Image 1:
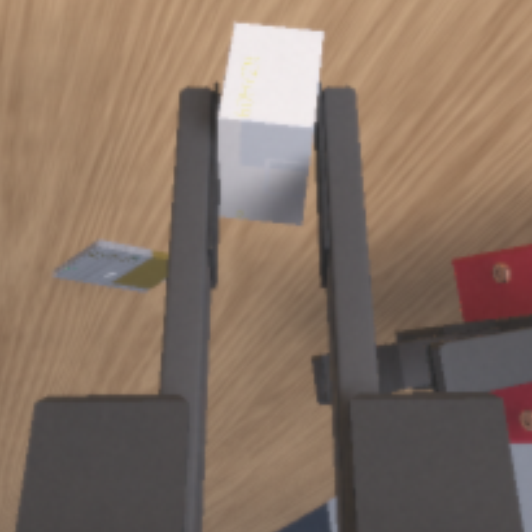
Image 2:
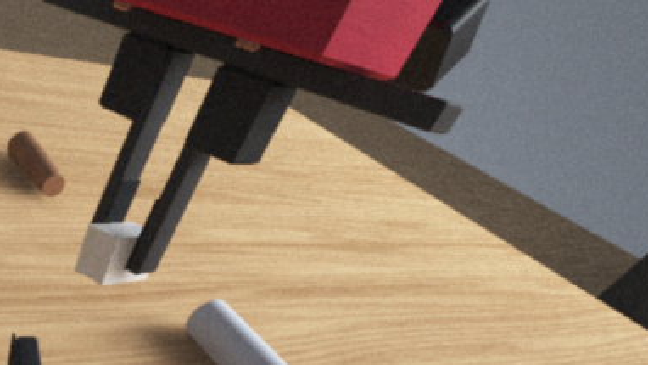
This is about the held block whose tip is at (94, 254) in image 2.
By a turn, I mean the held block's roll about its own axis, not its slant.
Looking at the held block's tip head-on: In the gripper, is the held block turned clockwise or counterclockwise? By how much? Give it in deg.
6° counterclockwise

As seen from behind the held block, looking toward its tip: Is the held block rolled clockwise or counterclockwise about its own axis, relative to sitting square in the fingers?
clockwise

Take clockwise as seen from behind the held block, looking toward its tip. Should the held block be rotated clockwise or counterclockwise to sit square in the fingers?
counterclockwise

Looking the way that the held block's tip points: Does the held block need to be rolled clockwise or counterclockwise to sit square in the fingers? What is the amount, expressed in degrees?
6° counterclockwise
